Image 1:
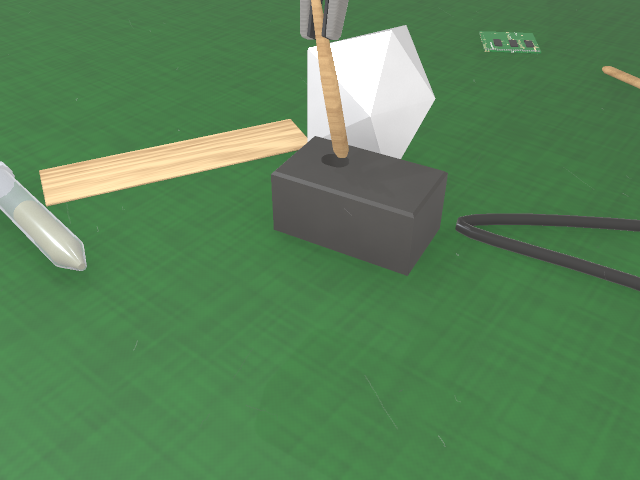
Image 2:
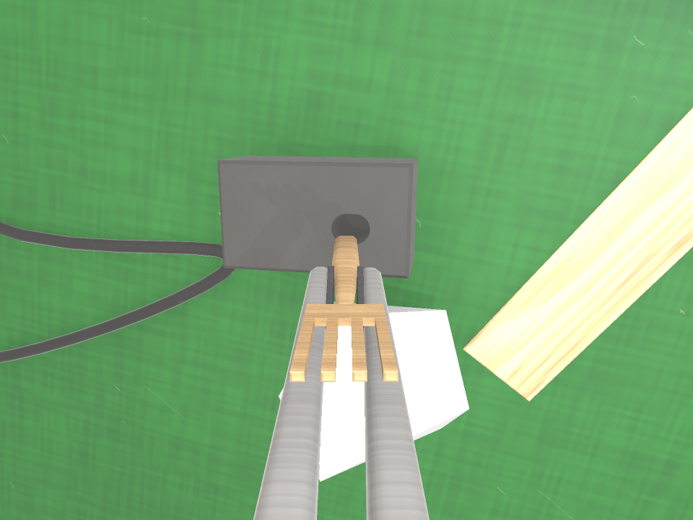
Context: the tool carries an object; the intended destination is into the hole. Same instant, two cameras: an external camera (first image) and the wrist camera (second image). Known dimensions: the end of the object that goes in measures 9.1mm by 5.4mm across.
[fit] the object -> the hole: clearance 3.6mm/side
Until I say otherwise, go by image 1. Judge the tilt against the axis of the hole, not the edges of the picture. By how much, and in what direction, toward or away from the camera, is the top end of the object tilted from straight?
3.2° away from the camera
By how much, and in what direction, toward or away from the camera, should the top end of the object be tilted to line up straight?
3.2° toward the camera
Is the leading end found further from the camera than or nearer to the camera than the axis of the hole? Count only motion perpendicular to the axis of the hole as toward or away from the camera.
Further
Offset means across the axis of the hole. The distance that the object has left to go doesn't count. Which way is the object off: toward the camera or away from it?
Away from the camera, 3.4 mm.
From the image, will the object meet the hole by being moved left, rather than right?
Yes
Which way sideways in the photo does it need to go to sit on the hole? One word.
left
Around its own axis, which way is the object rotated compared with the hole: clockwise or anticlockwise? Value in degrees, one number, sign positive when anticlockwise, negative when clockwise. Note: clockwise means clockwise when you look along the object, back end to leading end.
+0.9
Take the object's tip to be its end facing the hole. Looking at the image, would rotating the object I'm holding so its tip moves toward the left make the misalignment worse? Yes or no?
No
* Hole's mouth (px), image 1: (335, 160)
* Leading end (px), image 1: (342, 156)
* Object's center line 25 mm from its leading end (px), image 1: (335, 114)
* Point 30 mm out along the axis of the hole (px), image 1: (336, 110)
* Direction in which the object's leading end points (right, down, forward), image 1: [0.17, 0.81, 0.56]
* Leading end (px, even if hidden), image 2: (346, 240)
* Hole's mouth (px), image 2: (350, 228)
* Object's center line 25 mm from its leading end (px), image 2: (345, 252)
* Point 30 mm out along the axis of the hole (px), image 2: (335, 244)
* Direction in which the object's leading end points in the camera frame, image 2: [0.00, -0.22, 0.98]
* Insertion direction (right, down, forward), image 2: [0.18, -0.24, 0.95]
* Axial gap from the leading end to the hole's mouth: 0.6 mm
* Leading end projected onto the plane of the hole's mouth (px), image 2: (346, 240)
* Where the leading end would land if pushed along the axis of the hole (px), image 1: (342, 157)
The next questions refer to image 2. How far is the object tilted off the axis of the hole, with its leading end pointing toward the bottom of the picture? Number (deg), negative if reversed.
+1.7
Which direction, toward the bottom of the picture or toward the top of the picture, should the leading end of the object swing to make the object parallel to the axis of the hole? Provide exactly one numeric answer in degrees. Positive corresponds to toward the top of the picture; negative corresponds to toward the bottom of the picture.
+1.7
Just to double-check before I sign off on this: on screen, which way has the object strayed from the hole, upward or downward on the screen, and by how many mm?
Downward, 4.8 mm
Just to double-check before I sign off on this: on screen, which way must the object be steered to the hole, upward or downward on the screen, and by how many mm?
Upward, 4.8 mm
